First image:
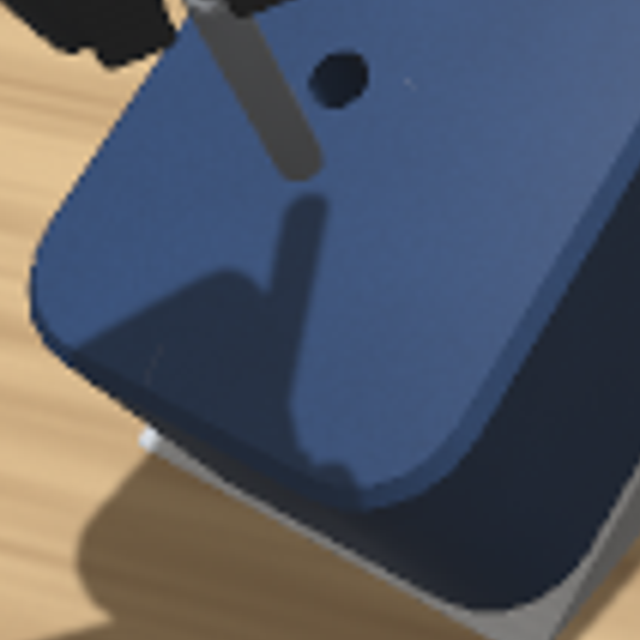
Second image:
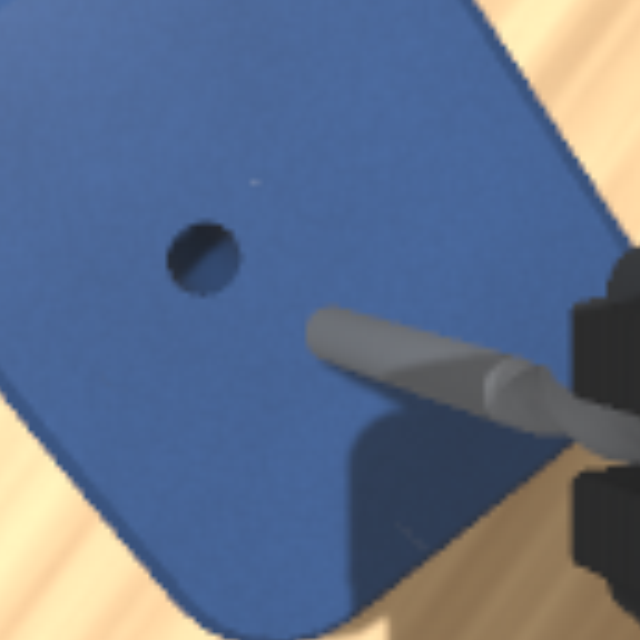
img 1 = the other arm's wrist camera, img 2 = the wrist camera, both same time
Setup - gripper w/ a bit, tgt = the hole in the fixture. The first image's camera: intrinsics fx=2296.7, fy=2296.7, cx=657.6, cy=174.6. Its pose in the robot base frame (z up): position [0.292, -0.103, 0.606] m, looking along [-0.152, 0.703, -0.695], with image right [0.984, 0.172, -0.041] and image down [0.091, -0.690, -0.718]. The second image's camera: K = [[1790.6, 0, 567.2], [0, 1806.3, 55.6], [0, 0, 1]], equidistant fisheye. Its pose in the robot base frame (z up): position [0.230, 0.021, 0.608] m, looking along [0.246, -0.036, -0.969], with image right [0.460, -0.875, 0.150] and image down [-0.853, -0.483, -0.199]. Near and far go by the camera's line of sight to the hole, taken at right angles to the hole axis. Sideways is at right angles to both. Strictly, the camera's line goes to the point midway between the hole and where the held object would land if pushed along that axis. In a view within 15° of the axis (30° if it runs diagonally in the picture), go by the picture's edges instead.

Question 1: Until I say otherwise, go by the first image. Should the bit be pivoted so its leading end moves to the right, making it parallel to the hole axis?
Yes
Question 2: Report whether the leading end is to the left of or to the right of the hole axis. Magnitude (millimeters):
Left, 6.7 mm
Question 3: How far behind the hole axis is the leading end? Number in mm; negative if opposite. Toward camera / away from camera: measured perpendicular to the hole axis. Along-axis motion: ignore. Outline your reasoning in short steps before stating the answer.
The first image: leading end at [300, 161], hole at [339, 79]
The second image: leading end at [329, 332], hole at [204, 259]
Let g be the gap along the axis, d the offset away from the first image's camera, and s the offset to the right in the first image
s ≈ -6.7 mm
In the first image it looks -3.2 mm out along the axis: 0.59 g + 0.81 d + 0.02 s = -3.2
In the second image it looks 3.6 mm across the axis (right is positive): -0.92 d + 0.39 s = 3.6
Solving: g = 4.1 mm, d = -6.8 mm
Final answer: -6.8
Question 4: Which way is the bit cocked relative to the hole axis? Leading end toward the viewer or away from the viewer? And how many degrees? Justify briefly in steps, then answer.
Leading end at [300, 161]
20 mm back along its center line: [239, 48]
If it were straight, that would be at [192, 43]
The difference has a component of 31.7 px toward the viewer
At about 10.98 px/mm, that's 31.7 / 10.98 = 2.9 mm
Its back end leans asin(2.9 / 20) = 8° that way, so its leading end points away from the viewer
Final answer: Away, 8°
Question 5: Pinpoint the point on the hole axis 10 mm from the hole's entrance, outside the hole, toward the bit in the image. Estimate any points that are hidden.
[291, 21]
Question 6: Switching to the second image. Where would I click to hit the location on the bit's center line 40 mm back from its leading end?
[613, 421]
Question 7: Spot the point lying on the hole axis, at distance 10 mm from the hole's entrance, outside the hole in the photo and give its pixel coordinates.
[233, 295]
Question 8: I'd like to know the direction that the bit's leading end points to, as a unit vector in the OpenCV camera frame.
[-0.48, 0.02, 0.88]
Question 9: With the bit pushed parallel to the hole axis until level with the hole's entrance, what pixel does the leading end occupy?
[314, 317]
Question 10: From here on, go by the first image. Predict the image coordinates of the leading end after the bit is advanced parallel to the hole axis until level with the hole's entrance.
[320, 183]
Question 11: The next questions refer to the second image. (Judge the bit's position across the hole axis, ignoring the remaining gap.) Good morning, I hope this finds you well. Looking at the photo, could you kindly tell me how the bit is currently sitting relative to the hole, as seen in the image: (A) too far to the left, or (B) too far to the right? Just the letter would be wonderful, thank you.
B
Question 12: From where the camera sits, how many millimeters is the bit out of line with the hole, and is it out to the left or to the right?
8.0 mm, to the right
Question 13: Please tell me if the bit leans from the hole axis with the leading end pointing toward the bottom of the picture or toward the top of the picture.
Down
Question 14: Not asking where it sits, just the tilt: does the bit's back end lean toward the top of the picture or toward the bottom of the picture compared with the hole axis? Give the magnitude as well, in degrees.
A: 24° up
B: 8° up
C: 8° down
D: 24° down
B
